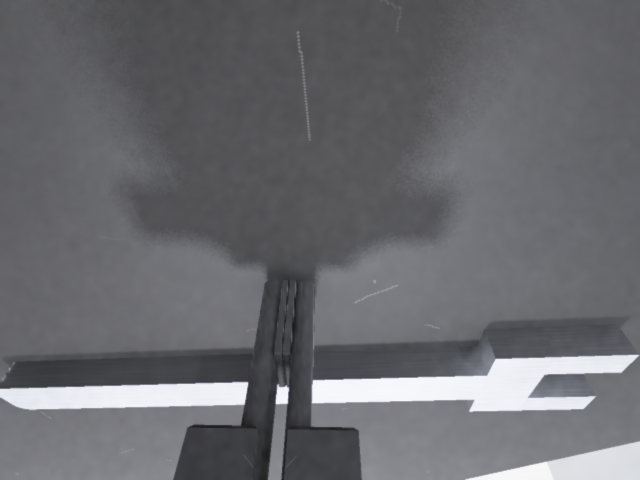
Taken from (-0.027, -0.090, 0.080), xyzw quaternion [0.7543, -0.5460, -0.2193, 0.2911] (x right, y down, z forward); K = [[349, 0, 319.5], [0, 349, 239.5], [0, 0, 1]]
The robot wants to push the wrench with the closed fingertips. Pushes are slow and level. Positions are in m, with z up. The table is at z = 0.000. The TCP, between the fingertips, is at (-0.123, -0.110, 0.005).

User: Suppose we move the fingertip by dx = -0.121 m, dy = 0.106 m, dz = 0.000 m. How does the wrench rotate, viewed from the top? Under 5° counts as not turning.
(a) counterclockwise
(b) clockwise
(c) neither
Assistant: a

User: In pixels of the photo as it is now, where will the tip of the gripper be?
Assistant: (32, 395)

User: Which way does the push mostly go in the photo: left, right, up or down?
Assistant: left

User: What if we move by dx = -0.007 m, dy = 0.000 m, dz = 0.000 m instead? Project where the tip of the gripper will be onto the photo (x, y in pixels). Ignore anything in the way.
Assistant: (285, 310)

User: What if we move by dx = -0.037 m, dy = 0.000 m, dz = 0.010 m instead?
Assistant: (265, 374)

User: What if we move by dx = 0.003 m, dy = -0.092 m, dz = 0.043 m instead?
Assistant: (574, 466)

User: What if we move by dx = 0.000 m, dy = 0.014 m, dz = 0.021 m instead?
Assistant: (240, 346)
